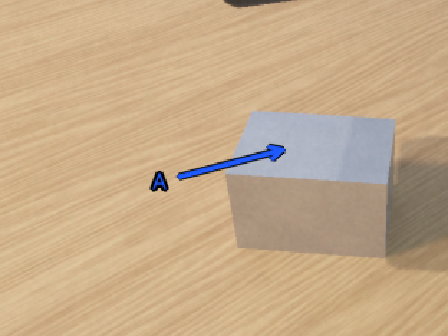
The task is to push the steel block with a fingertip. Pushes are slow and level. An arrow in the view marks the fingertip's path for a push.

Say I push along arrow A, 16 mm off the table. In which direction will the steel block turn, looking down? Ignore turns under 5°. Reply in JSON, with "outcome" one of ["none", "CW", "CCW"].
{"outcome": "CW"}

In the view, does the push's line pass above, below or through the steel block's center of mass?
Above it

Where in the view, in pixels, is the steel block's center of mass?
(317, 183)

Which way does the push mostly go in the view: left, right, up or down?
right

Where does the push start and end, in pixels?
From (179, 176) to (282, 149)
